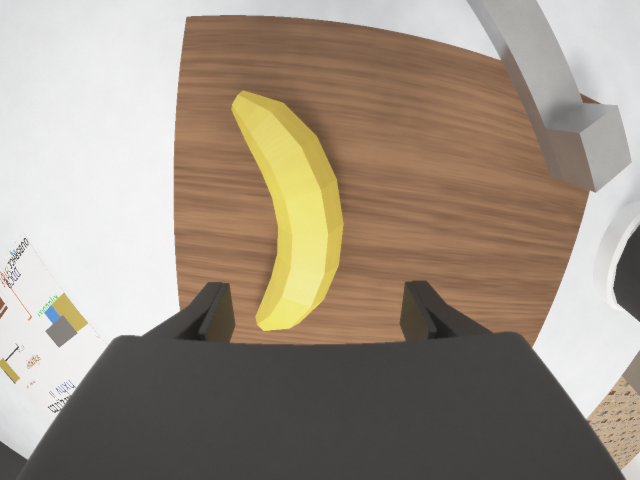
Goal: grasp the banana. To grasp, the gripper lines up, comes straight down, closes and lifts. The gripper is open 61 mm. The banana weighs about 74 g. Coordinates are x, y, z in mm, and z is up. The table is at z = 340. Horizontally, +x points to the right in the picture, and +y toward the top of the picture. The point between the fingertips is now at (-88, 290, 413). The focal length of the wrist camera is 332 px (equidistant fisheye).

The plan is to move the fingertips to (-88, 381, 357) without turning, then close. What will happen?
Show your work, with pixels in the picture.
Open fingertips: (249, 63) and (381, 62)
Their height above the table: 17 mm
Way in: clear.
Between the pads: nothing. They close 11 mm to the side of it.
Answer: The fingers miss it, and close on air.

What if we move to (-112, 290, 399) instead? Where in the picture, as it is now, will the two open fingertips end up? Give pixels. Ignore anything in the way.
(184, 285) and (333, 286)

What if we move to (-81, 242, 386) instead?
(270, 356) and (391, 354)

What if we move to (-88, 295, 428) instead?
(220, 314) and (414, 312)
